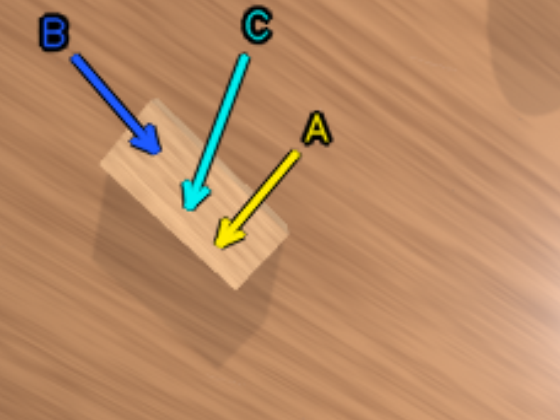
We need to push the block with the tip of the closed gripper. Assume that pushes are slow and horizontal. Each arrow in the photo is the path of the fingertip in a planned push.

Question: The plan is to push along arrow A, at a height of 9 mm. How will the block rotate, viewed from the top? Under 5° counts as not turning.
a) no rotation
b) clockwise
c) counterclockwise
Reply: b
